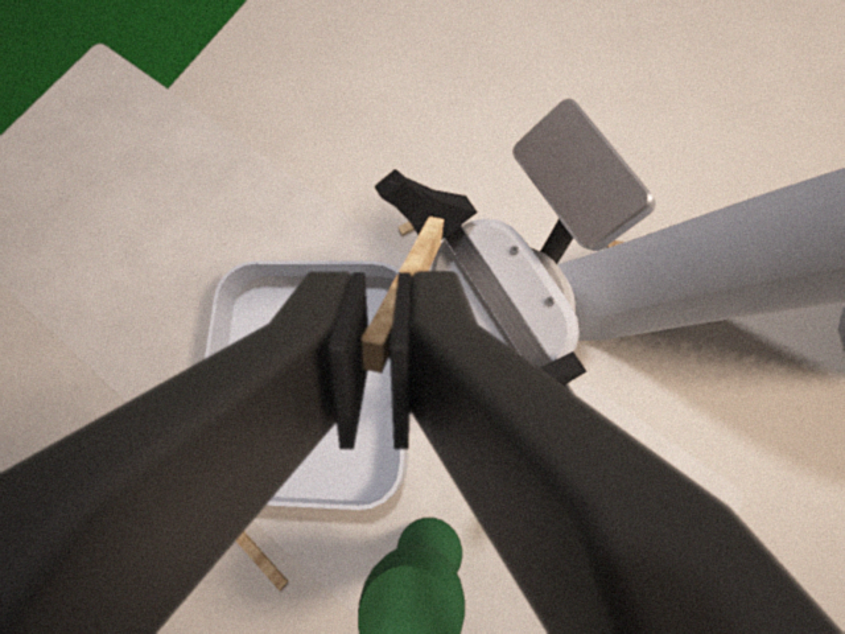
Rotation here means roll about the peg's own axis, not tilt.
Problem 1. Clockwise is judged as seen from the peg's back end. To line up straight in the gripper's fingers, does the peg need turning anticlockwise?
yes
